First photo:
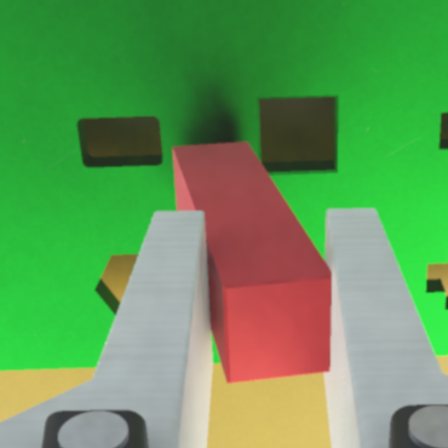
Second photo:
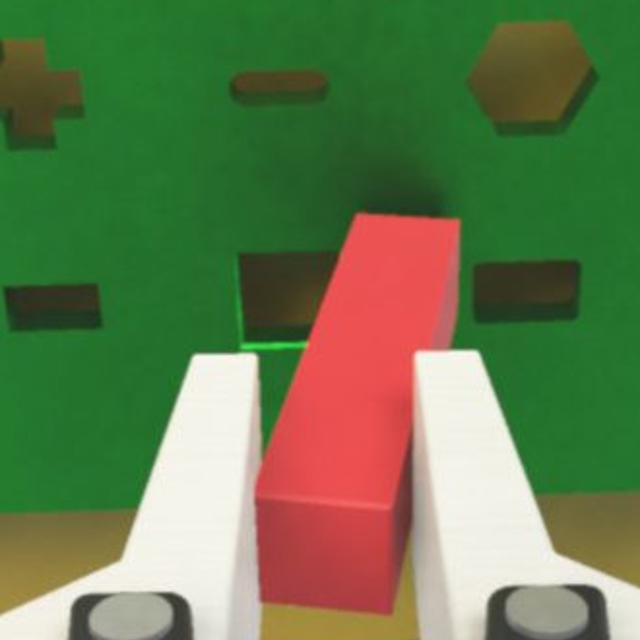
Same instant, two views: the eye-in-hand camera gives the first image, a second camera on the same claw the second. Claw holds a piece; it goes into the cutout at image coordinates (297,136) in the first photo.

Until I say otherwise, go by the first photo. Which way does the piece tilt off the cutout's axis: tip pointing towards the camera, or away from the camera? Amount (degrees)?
away, 4°
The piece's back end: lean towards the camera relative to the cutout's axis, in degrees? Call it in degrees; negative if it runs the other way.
4
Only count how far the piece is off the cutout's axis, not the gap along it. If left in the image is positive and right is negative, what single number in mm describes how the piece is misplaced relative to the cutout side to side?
+12.7 mm
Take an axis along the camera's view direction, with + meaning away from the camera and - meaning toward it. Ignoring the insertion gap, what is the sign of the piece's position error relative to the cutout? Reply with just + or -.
+
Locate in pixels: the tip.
(211, 179)
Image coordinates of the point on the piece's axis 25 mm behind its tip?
(238, 239)
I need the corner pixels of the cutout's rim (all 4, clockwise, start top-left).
(258, 100), (335, 97), (335, 170), (261, 173)
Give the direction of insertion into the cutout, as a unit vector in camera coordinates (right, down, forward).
[-0.02, -0.50, 0.87]
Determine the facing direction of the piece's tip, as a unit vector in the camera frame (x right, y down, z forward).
[-0.20, -0.44, 0.88]
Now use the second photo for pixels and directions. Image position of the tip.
(408, 261)
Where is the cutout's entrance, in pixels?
(290, 299)
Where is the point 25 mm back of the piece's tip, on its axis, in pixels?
(372, 383)
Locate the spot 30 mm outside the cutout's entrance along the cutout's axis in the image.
(283, 440)
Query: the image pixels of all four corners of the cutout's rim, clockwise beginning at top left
(236, 255), (339, 252), (342, 342), (243, 346)
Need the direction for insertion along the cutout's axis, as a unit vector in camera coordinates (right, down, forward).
[-0.03, -0.44, 0.90]
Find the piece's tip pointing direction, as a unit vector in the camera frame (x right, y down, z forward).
[0.16, -0.48, 0.86]
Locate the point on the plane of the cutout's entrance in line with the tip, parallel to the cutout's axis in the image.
(406, 251)
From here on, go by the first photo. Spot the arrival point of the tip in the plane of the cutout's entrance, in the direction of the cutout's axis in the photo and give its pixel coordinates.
(212, 173)
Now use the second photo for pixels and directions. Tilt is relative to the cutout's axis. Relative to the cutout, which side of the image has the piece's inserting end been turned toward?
Right
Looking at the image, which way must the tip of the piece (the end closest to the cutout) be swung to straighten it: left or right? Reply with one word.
left
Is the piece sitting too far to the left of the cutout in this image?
No
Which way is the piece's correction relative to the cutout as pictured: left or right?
Left
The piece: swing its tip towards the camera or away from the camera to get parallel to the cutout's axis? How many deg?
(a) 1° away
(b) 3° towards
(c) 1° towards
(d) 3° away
d
